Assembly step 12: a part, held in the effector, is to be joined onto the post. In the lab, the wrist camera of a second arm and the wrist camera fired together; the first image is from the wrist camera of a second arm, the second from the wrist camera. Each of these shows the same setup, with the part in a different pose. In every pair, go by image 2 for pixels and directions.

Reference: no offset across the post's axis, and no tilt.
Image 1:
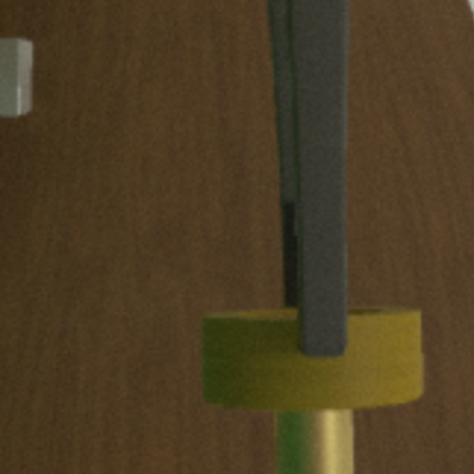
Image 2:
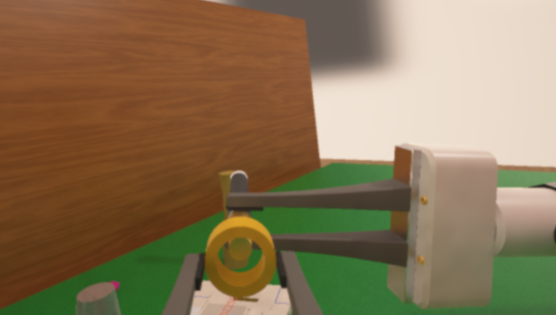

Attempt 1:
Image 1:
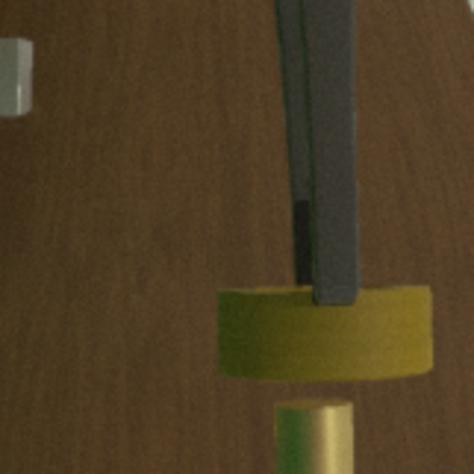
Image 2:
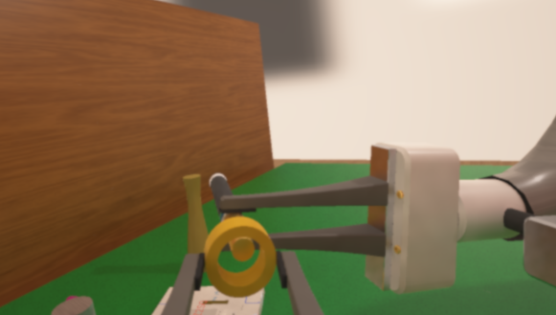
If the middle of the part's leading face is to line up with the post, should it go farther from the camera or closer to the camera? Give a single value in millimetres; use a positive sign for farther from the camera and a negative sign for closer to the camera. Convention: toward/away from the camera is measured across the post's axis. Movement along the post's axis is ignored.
3

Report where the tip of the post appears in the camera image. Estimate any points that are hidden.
[243, 249]

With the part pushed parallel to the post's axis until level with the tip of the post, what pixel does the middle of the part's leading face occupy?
[236, 245]

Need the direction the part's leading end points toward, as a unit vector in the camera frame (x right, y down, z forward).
[-0.17, 0.00, 0.99]

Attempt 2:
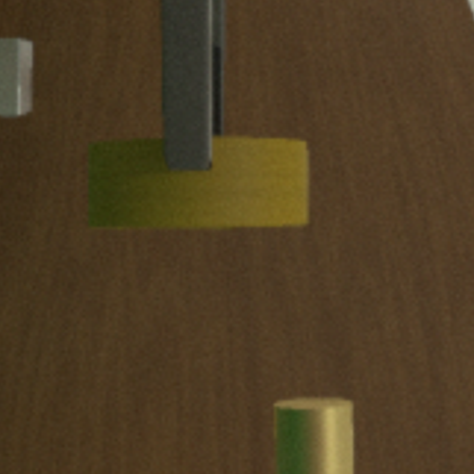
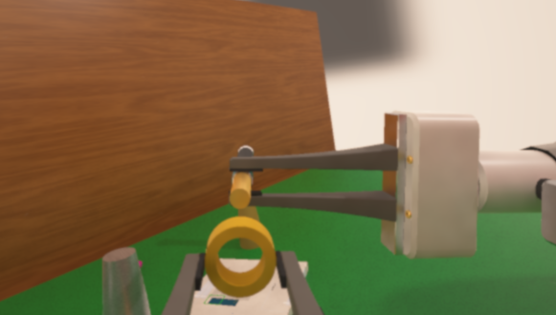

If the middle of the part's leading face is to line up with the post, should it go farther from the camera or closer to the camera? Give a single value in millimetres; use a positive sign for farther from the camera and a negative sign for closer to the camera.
-15

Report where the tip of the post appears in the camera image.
[239, 198]

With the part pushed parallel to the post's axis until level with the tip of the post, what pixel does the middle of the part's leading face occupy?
[242, 227]

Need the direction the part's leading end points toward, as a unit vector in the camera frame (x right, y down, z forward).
[-0.02, -0.01, 1.00]

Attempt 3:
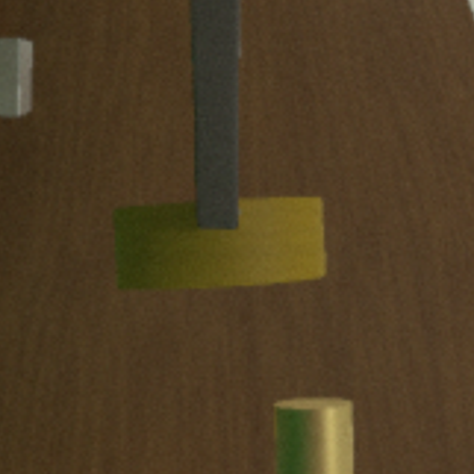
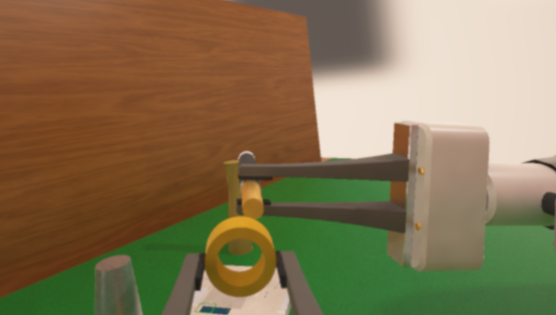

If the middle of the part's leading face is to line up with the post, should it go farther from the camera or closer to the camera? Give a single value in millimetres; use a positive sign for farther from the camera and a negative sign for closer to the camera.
-12

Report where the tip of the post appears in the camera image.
[253, 209]

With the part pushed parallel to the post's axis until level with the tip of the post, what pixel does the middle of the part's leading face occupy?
[239, 233]

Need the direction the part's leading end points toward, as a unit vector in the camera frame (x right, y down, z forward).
[-0.04, -0.04, 1.00]

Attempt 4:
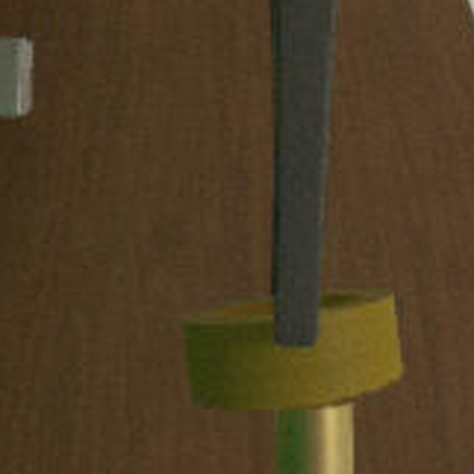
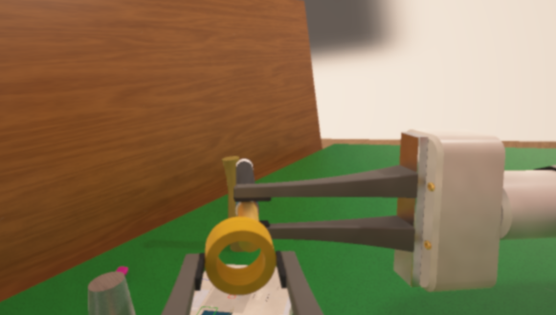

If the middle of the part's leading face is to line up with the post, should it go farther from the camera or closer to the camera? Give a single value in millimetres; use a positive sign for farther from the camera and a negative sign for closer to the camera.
-2

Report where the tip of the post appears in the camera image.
[249, 240]

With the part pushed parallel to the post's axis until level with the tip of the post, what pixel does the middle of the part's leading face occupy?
[238, 245]

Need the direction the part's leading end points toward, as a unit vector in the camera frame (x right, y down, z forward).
[-0.09, -0.16, 0.98]
